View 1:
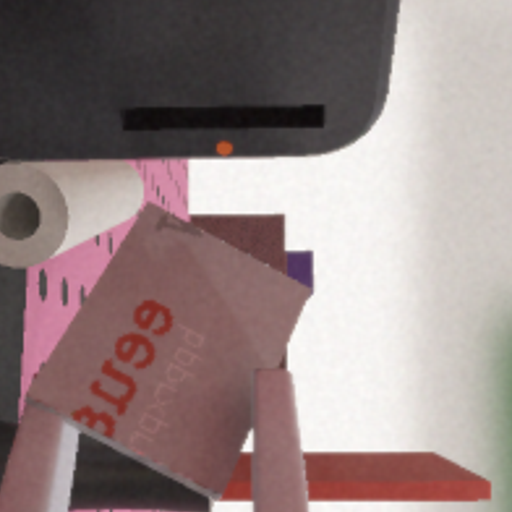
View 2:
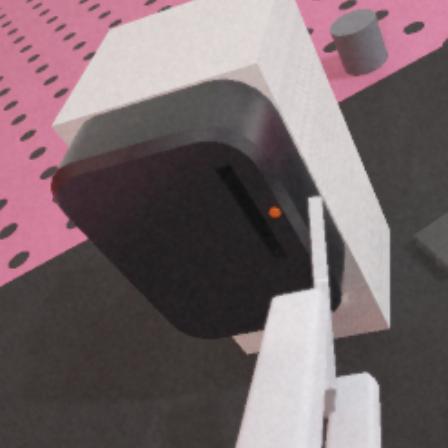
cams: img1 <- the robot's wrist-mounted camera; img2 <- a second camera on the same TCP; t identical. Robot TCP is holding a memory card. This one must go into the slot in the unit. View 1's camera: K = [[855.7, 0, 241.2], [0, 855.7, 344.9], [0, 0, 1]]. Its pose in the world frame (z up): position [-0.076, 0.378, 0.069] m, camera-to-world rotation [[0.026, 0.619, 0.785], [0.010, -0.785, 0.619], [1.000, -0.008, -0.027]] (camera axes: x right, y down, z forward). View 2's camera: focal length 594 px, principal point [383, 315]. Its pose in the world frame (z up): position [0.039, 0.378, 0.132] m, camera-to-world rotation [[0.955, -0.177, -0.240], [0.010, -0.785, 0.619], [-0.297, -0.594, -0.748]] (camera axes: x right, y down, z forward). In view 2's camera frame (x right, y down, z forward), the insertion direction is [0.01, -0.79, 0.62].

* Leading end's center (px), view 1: [228, 249]
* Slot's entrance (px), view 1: [222, 117]
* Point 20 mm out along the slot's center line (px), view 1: [218, 231]
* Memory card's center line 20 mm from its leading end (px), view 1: [166, 365]
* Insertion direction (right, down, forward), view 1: [0.01, -0.79, 0.62]
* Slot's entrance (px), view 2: [254, 216]
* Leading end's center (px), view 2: [316, 231]
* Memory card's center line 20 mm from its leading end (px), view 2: [324, 335]
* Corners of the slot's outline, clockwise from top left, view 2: [213, 168], [230, 164], [288, 257], [274, 261]
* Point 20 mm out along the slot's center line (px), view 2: [237, 294]
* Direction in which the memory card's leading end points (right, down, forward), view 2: [-0.10, -0.94, 0.33]
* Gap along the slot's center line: 8.7 mm
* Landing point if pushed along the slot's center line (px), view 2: [319, 199]
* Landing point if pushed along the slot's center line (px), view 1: [230, 203]

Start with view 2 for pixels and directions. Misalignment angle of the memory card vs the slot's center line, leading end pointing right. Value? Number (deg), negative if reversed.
-11

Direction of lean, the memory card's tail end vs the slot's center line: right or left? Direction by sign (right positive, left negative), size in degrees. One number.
11

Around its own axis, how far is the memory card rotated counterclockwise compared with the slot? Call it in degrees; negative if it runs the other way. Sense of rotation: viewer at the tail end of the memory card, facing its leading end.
-21

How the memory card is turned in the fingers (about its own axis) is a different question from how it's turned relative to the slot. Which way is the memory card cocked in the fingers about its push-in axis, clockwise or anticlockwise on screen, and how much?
clockwise, 21°

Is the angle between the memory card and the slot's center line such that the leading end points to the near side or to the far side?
Near side

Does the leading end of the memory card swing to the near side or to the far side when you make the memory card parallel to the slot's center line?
Far side

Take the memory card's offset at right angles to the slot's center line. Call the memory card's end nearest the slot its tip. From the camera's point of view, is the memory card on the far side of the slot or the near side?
The near side

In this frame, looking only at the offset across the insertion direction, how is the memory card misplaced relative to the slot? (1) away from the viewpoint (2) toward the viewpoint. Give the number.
2
